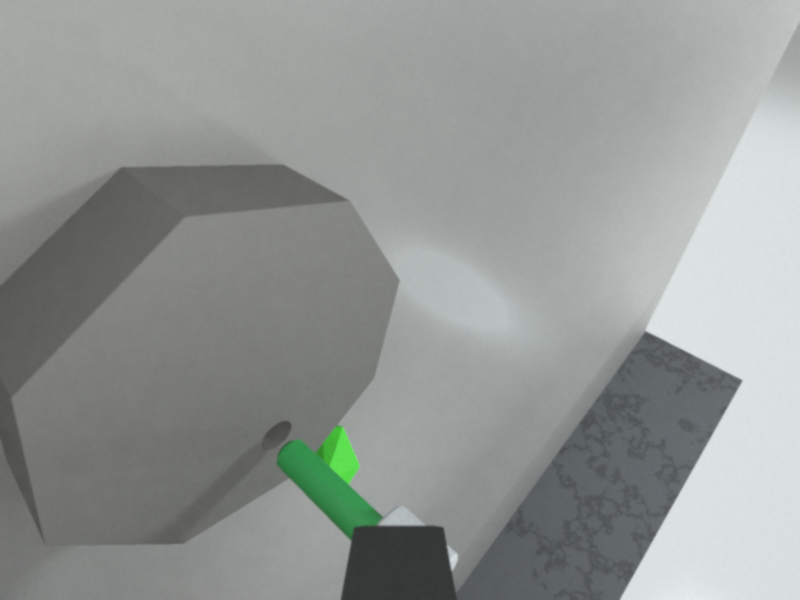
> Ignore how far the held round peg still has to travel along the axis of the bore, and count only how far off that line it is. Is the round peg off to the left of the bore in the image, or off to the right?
It's off to the left.

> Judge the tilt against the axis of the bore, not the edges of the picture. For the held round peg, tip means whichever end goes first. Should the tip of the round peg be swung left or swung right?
It should be swung right.

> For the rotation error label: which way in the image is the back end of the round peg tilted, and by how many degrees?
Right, 2°
